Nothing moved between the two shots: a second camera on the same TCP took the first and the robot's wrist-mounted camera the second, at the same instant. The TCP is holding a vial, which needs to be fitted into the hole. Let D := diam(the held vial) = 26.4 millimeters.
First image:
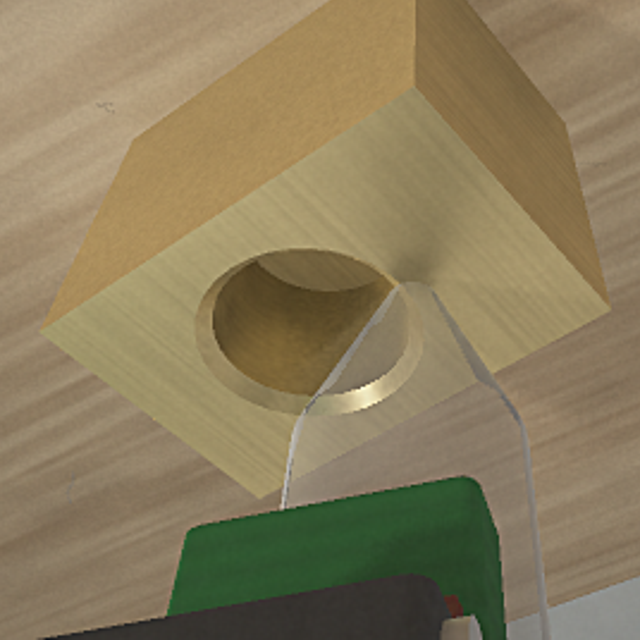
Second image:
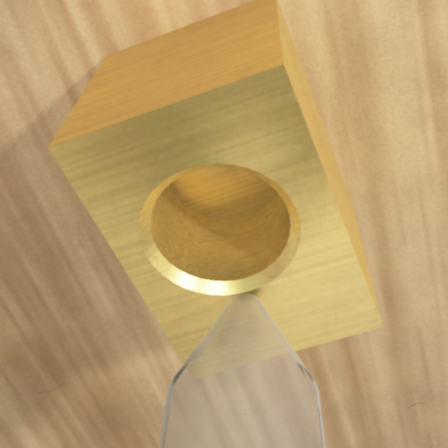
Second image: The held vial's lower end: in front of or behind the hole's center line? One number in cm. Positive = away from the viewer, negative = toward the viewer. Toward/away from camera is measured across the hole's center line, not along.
1.62

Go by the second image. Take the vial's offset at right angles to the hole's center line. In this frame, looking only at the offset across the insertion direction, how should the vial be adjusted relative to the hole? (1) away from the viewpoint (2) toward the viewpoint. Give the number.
2

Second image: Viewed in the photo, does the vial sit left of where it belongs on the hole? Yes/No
No

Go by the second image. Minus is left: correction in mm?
-5.7 mm

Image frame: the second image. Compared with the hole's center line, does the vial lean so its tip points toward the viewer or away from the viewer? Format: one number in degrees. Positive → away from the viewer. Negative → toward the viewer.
0.2
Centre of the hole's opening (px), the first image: (310,337)
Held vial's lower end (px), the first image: (412,300)
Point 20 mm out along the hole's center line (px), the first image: (292,458)
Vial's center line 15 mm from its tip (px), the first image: (411,389)
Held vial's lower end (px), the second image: (245,305)
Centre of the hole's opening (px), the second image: (220,233)
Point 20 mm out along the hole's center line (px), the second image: (214,305)
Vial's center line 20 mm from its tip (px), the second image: (243,384)
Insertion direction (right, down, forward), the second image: [-0.02, -0.49, 0.87]
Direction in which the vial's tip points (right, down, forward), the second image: [-0.02, -0.48, 0.88]
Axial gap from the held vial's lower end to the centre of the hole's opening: 0.27 cm
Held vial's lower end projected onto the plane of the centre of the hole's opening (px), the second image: (245,296)
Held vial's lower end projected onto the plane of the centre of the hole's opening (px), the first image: (413,286)

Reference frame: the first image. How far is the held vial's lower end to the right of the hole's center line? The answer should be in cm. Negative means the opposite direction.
1.36
